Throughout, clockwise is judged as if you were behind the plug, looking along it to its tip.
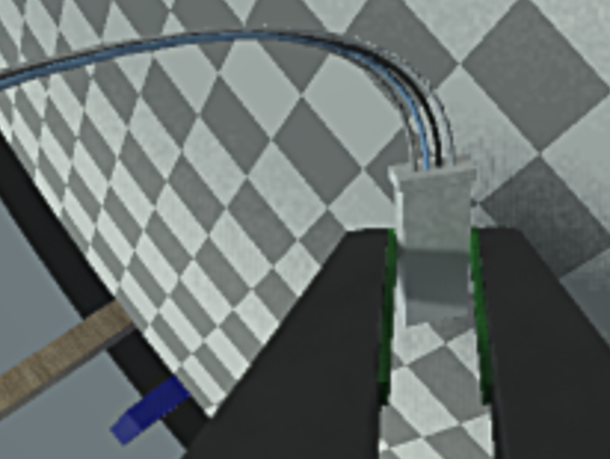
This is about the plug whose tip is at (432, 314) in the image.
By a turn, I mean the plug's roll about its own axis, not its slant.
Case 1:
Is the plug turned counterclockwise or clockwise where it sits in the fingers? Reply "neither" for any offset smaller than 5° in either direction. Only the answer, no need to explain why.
Counterclockwise
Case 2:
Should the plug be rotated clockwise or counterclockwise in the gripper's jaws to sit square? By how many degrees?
Clockwise, 18°
